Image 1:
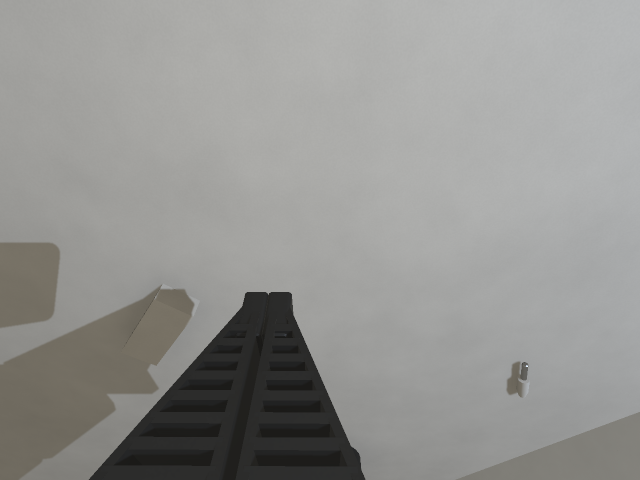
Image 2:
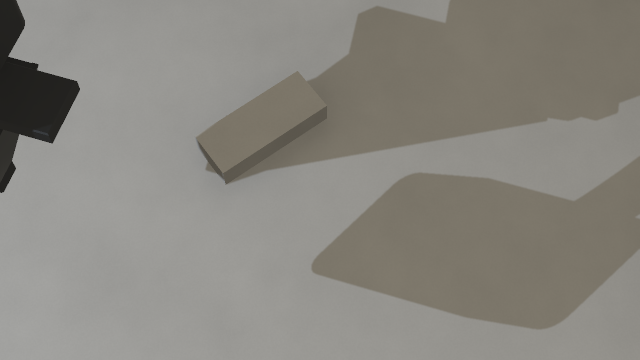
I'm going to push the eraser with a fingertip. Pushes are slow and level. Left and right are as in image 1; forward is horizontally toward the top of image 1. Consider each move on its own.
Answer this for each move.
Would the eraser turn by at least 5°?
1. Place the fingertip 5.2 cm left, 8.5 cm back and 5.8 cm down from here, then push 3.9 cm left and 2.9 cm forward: Yes
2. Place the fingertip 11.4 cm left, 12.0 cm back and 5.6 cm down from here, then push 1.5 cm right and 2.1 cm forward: No
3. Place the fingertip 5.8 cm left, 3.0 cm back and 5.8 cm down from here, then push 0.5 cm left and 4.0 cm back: Yes
